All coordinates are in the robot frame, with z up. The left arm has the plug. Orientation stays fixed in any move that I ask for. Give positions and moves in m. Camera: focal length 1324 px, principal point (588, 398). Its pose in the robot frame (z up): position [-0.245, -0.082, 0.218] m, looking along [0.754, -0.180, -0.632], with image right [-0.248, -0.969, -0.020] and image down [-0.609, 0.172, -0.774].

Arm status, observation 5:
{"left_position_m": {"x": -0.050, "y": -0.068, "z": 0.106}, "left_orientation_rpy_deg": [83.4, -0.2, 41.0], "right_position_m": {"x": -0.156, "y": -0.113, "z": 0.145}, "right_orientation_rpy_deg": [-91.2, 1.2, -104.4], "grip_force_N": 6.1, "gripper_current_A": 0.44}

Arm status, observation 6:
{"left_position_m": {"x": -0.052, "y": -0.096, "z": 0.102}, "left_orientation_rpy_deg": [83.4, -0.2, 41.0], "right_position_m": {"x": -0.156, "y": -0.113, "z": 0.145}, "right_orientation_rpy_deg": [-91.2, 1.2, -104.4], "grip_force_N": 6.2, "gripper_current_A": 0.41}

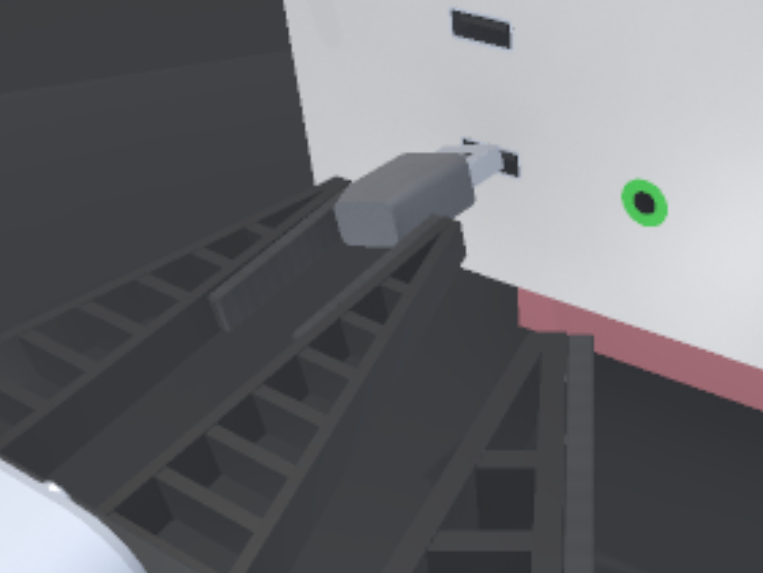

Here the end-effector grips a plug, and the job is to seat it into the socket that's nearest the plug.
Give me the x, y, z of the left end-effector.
{"x": -0.052, "y": -0.096, "z": 0.102}
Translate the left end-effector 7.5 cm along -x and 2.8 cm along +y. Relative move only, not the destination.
{"x": -0.075, "y": 0.028, "z": 0.000}
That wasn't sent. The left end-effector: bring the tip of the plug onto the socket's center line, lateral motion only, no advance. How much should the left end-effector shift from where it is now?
{"x": 0.000, "y": 0.000, "z": -0.003}
